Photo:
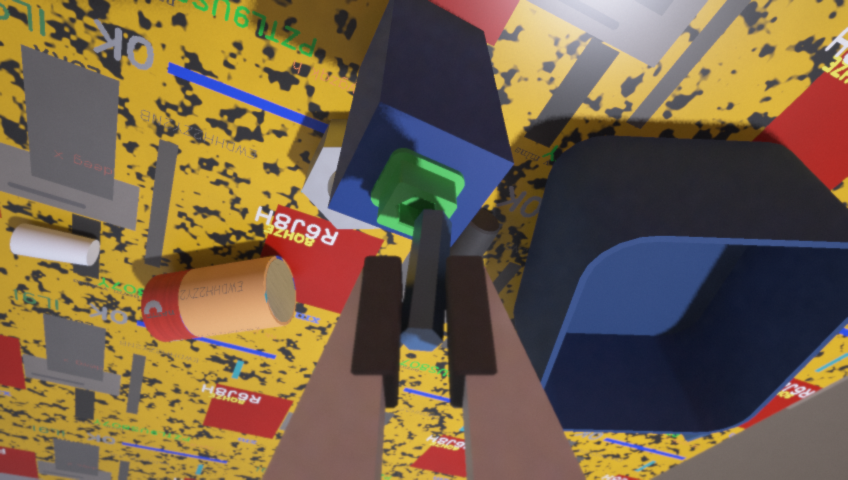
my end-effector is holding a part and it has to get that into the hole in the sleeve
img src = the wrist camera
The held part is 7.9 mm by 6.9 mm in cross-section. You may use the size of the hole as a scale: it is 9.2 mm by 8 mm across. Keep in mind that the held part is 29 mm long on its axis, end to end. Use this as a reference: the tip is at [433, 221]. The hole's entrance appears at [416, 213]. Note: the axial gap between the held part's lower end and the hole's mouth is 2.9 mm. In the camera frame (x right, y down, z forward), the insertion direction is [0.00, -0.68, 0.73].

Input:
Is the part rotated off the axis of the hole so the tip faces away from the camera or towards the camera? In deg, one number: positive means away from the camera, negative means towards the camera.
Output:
-3
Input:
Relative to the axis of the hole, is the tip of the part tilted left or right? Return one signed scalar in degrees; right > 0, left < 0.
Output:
5
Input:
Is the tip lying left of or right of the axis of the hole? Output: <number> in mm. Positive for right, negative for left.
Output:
4
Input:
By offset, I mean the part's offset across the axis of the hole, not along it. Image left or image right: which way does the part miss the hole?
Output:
Image right
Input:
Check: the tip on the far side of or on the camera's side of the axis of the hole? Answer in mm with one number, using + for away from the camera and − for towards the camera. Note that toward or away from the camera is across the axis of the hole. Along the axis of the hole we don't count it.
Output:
0
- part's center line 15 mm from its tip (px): [427, 276]
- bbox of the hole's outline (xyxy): [397, 198, 435, 228]
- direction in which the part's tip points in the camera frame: [0.09, -0.72, 0.69]
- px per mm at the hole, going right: 4.6
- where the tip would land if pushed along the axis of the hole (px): [433, 213]
